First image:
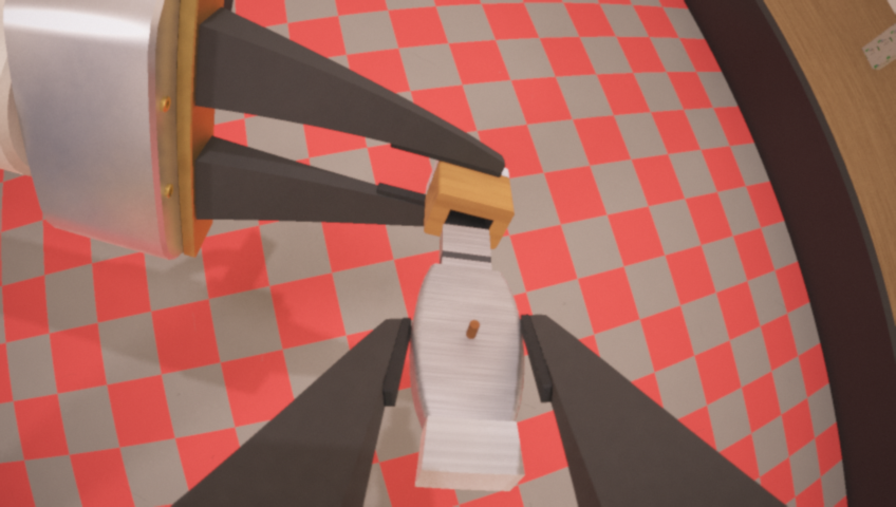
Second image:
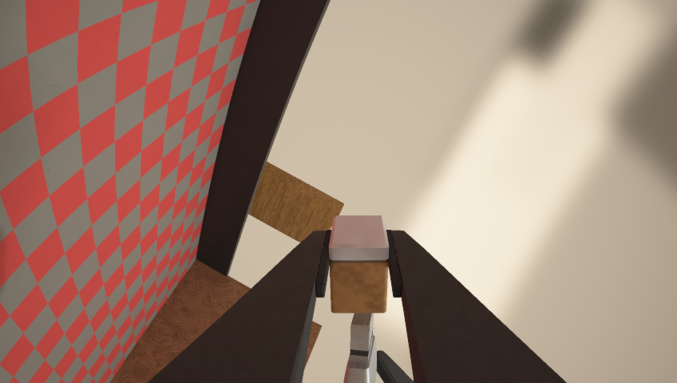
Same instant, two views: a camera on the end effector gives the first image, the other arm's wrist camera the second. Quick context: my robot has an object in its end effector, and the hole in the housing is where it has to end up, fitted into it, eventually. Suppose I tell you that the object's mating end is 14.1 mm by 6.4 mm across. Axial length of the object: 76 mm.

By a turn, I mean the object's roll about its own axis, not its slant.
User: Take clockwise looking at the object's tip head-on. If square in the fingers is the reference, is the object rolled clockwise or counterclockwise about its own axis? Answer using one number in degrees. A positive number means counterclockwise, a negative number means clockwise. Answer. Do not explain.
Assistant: 12
